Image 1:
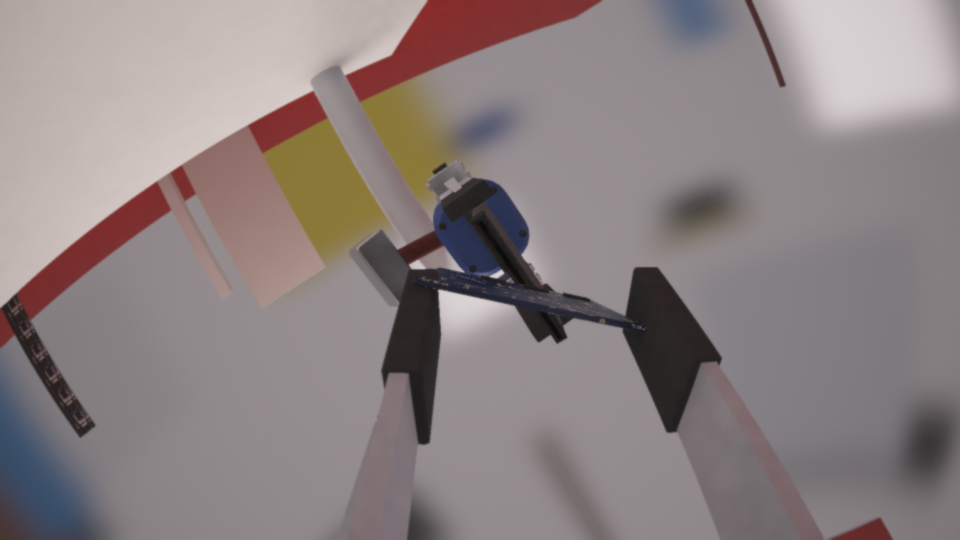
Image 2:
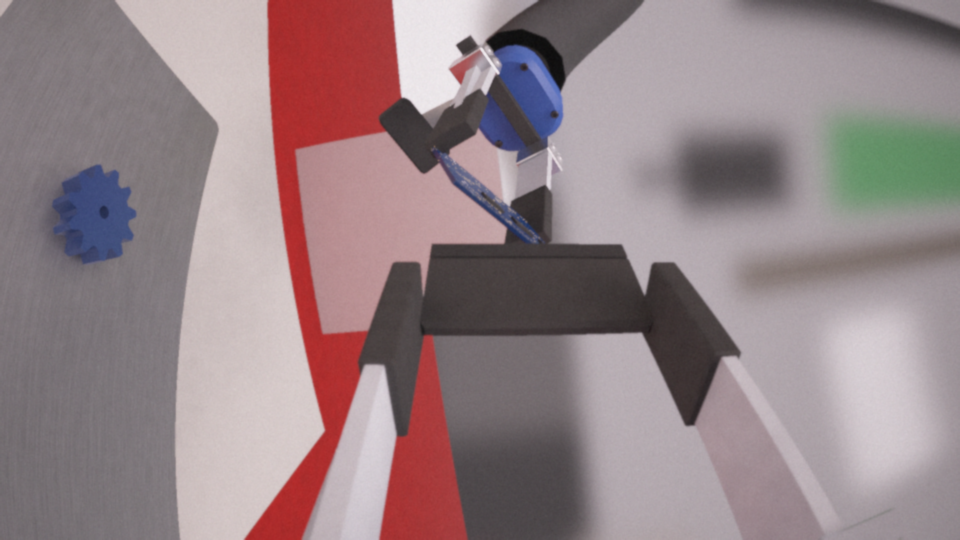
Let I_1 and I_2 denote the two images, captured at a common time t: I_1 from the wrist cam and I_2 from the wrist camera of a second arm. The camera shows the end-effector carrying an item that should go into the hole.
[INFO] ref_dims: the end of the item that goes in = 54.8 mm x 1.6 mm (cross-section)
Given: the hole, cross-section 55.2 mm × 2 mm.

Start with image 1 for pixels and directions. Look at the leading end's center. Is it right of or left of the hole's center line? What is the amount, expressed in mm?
Left, 2.7 mm

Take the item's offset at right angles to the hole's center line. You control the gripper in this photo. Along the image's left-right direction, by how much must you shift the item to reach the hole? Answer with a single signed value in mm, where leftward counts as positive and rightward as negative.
-2.7 mm

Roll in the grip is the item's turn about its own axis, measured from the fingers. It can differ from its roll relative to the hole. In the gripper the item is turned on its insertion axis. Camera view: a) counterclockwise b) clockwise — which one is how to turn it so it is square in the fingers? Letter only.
a

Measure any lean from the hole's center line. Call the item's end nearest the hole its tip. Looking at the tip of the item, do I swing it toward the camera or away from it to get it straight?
Toward

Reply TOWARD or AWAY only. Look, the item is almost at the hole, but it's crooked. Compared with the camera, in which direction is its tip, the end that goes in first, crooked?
AWAY

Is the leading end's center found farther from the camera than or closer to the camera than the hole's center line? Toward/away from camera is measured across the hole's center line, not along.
Closer

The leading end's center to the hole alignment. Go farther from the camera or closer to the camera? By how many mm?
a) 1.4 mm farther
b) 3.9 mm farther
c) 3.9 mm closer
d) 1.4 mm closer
a

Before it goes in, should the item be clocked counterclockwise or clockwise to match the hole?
clockwise

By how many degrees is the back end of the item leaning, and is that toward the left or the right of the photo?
3°, toward the right.

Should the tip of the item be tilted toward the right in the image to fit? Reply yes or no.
yes
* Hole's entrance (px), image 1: [522, 283]
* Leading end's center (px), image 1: [515, 285]
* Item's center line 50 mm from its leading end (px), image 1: [529, 302]
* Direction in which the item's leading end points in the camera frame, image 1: [0.01, -0.04, 1.00]
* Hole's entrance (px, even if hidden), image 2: [528, 249]
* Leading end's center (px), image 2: [520, 235]
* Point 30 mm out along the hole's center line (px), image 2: [520, 202]
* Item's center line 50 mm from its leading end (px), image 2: [482, 188]
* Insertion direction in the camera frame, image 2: [0.00, 0.60, -0.80]
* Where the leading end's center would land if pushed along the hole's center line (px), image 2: [521, 243]
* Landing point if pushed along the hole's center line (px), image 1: [514, 281]
